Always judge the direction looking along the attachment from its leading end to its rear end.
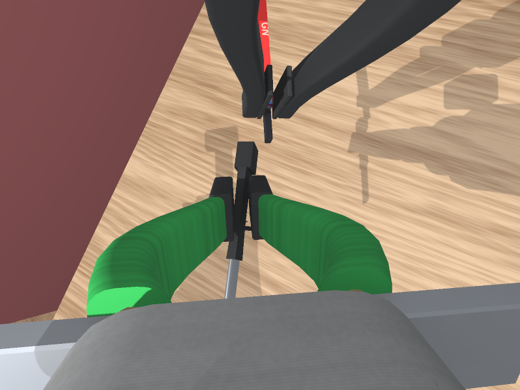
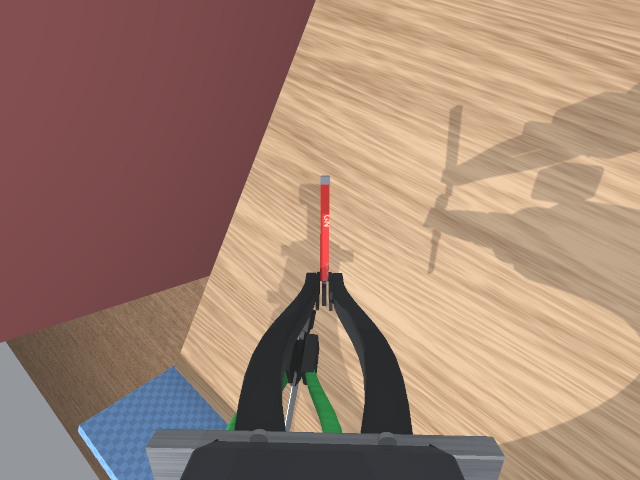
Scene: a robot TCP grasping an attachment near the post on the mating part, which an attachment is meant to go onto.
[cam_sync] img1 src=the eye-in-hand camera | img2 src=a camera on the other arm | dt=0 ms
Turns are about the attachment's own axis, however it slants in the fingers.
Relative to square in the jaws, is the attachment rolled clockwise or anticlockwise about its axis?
clockwise
